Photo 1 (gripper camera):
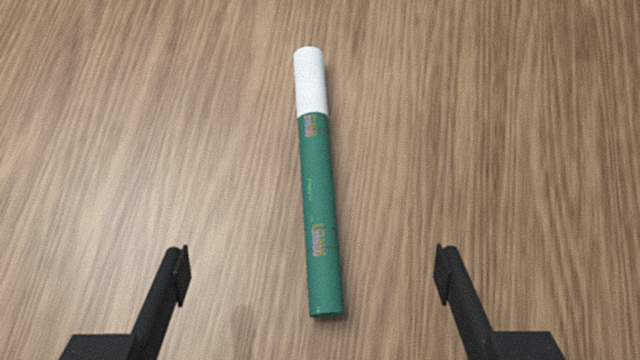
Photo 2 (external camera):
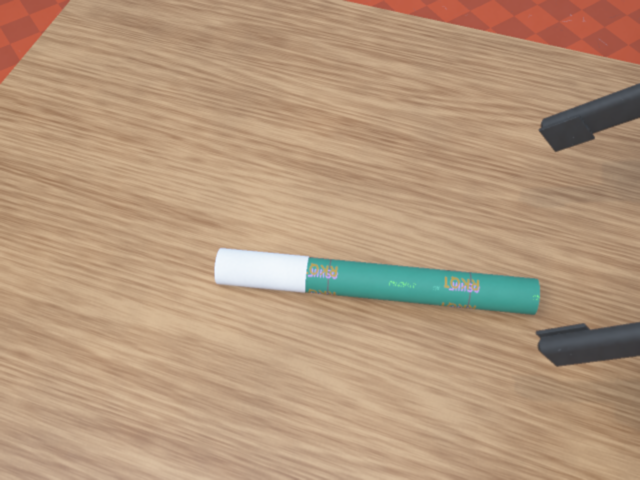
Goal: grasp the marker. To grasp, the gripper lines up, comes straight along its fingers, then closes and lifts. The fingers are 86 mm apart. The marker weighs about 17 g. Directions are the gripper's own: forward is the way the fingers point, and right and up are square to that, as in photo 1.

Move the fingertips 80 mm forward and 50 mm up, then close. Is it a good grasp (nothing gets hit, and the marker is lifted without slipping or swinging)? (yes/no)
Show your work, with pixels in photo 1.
Open fingertips: (214, 61) and (408, 61)
Their height above the table: 53 mm
Way in: clear.
Between the pads: nothing. They close 42 mm to the side of it.
Answer: no

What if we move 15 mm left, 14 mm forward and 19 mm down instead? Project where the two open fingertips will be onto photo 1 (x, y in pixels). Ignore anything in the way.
(163, 280) and (383, 279)

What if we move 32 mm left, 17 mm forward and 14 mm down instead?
(119, 265) and (340, 264)

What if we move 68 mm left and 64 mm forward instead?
(70, 178) and (258, 178)

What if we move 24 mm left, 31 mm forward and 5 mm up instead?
(144, 204) and (360, 203)

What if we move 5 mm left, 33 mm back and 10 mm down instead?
(153, 352) and (436, 350)
